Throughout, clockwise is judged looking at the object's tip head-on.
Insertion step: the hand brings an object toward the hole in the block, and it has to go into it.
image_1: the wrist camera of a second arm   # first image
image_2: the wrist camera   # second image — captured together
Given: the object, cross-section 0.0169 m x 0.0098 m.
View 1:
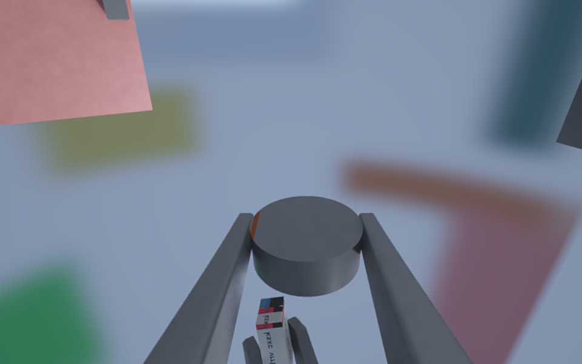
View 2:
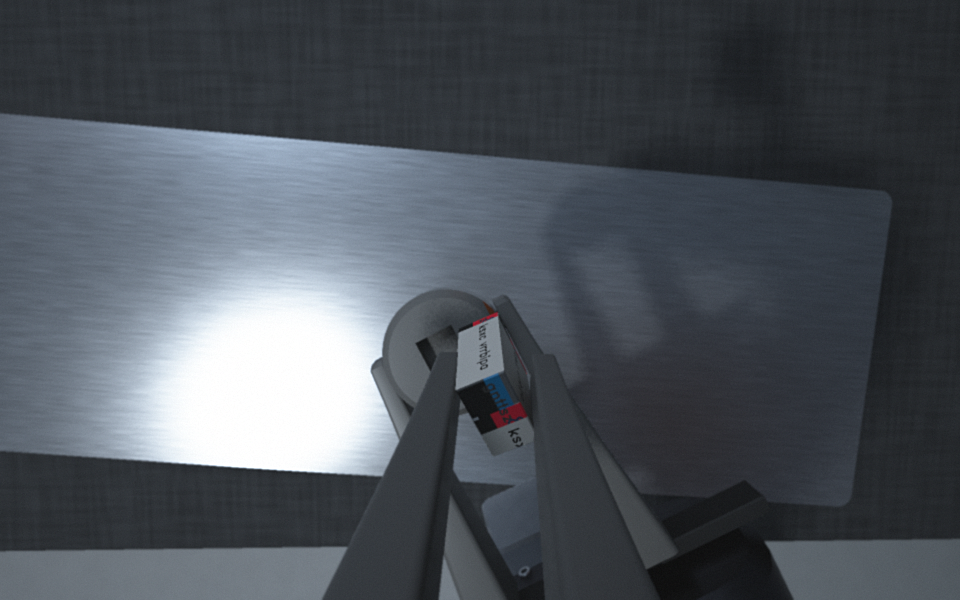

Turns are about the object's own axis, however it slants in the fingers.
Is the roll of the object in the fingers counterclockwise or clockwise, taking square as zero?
clockwise

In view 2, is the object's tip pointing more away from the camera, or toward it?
away

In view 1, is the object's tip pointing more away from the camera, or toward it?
toward
